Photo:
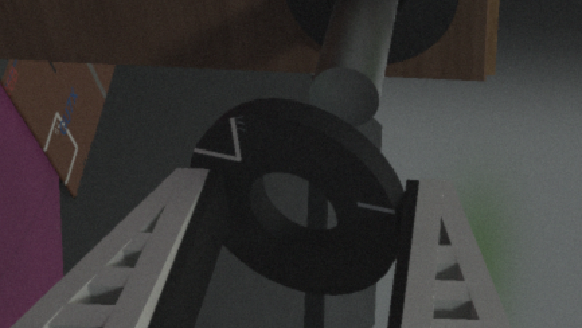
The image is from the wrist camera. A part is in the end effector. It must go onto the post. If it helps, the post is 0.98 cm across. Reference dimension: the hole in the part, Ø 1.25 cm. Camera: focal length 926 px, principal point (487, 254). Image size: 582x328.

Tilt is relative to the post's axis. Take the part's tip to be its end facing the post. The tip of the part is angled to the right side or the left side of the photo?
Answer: It is angled to the right side.
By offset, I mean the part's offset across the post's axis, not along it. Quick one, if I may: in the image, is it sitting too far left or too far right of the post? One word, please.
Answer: left
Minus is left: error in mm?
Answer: -1.9 mm
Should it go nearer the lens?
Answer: Yes
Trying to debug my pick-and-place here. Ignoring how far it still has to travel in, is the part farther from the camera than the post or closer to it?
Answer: Farther
